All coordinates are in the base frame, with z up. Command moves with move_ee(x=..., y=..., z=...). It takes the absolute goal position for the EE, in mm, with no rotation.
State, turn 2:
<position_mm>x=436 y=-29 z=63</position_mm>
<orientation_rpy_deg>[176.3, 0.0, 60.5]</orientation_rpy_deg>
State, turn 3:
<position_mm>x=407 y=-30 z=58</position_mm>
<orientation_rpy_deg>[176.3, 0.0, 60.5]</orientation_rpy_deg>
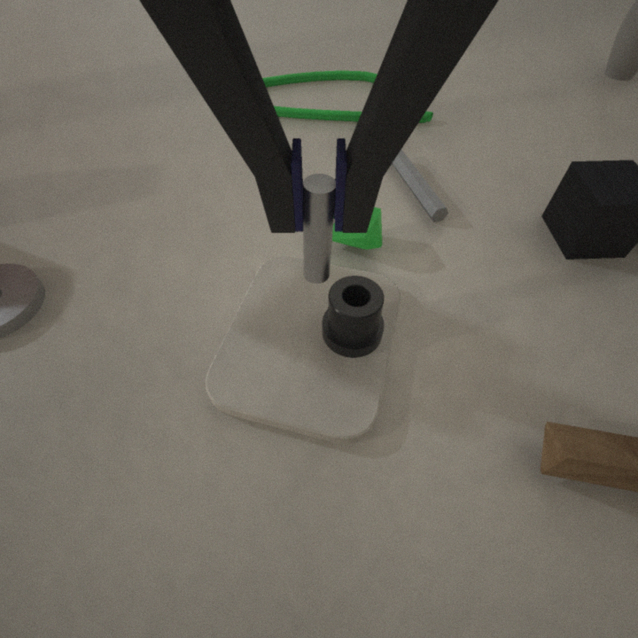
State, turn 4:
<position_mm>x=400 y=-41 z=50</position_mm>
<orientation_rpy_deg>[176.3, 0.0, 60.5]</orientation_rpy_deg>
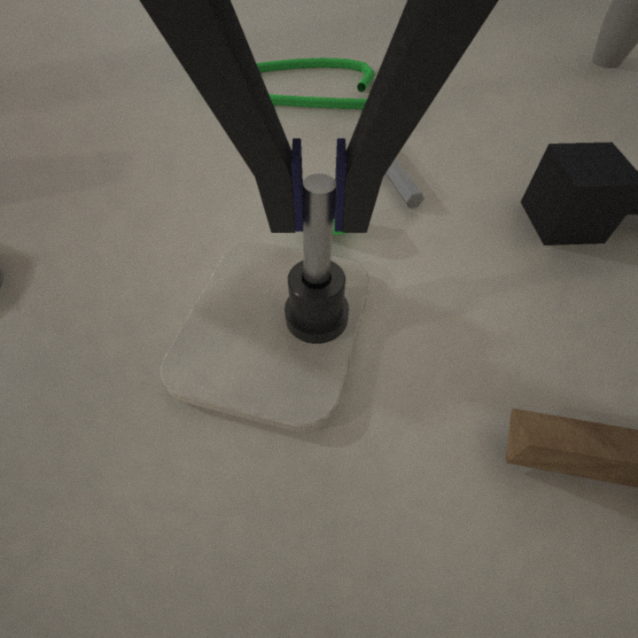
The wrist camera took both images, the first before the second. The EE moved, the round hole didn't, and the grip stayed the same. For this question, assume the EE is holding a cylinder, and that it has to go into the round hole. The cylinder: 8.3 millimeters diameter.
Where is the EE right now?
x=400 y=-41 z=50

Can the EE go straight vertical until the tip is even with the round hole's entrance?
move_ee(x=400, y=-41, z=48)

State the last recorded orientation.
[176.3, 0.0, 60.5]

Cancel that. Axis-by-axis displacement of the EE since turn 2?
x=-36 y=-12 z=-13
